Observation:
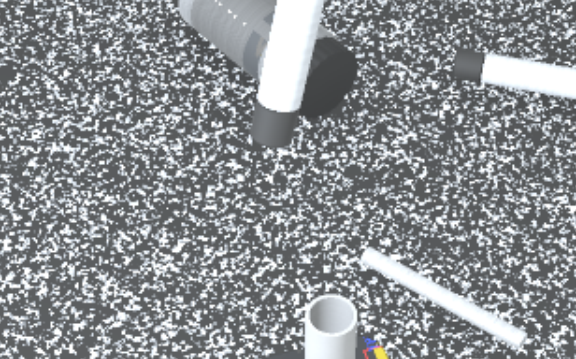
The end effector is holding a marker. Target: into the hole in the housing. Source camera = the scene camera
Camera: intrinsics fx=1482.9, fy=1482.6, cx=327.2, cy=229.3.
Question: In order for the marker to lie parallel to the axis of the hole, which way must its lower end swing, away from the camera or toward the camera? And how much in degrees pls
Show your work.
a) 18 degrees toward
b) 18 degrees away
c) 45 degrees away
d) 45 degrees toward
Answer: If it were straight, the marker would be seen about 43° from end-on
It's seen about 61° from end-on
Its upper end leans 61 - 43 = 18° away from the camera, so its lower end points toward the camera
Answer: b

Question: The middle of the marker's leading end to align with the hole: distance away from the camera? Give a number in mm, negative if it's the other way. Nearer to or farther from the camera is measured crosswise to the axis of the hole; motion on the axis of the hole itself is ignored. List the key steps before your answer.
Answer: Lower end at [270, 138], hole at [331, 315]
Gap along the axis ≈ 75.8 mm
Pushed straight in, it lands at [272, 279]
Its miss has a component of 35.1 px away from the camera
Scale that way ≈ 2.21 px/mm
Offset = 35.1 / 2.21 = 15.9 mm
Answer: -15.9

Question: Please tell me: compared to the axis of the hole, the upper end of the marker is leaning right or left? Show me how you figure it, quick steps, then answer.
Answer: Lower end at [270, 138]
30 mm back along its center line: [288, 57]
If it were straight, that would be at [269, 72]
The difference has a component of 18.3 px right
At about 3.19 px/mm, that's 18.3 / 3.19 = 5.7 mm
Its upper end leans asin(5.7 / 30) = 11° that way, so its lower end points left
Answer: right

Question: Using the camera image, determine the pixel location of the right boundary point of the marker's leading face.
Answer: [288, 141]

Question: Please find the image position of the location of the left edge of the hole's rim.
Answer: [309, 315]

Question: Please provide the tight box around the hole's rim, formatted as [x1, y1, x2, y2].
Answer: [309, 297, 353, 333]

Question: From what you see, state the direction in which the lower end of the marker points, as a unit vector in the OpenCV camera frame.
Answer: [-0.21, 0.82, 0.53]
